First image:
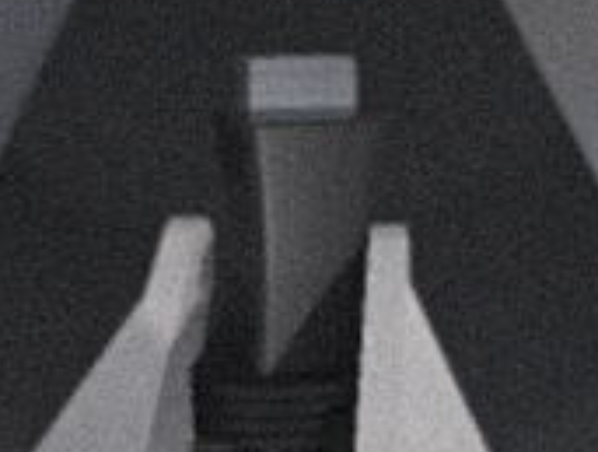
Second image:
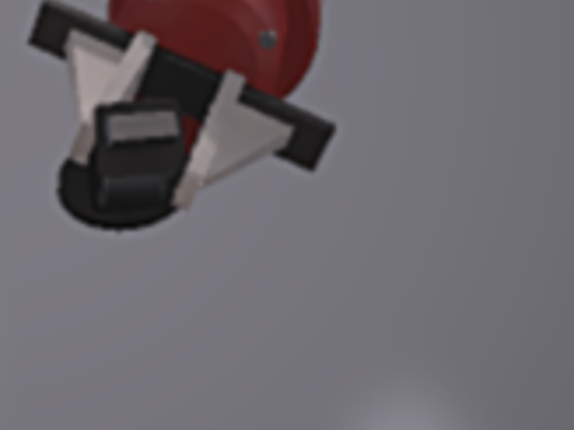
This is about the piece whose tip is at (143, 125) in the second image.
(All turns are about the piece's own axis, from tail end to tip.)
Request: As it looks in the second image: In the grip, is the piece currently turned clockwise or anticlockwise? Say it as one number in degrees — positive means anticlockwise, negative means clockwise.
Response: 31
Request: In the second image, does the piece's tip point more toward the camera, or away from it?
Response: Toward
